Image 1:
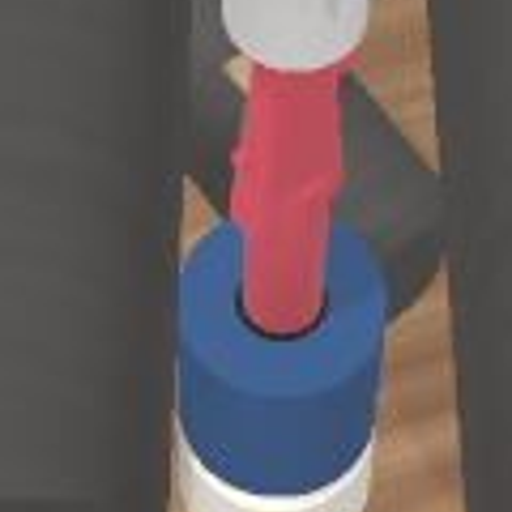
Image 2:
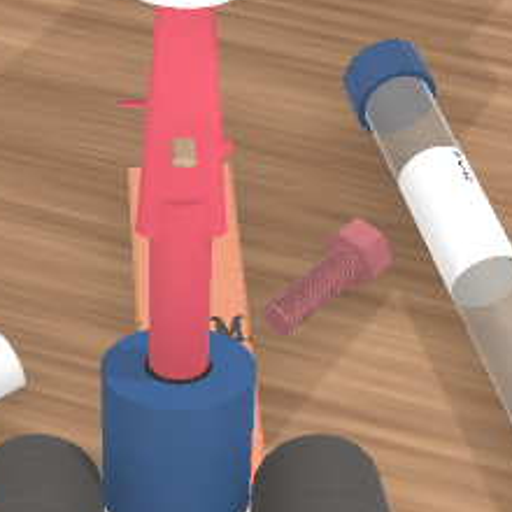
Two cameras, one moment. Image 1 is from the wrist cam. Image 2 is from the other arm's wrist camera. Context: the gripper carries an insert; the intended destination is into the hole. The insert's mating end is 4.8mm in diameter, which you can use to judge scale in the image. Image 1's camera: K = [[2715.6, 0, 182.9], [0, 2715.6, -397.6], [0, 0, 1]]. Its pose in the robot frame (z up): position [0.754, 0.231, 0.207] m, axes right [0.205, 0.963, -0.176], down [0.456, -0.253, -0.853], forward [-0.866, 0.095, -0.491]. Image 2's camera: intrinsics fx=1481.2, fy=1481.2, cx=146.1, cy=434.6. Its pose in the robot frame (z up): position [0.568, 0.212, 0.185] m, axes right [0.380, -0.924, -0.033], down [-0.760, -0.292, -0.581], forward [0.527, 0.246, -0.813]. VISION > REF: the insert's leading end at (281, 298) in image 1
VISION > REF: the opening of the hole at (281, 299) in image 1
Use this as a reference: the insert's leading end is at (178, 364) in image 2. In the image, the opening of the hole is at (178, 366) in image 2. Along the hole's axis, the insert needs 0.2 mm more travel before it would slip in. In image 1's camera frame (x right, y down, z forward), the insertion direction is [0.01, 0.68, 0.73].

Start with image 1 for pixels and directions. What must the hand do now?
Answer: It's lined up and straight, so push it straight in.
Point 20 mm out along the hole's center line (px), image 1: (289, 114)
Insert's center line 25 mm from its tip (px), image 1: (292, 64)
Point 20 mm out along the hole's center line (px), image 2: (181, 131)
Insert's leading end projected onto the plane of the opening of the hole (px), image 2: (178, 365)
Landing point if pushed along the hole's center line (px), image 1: (281, 300)
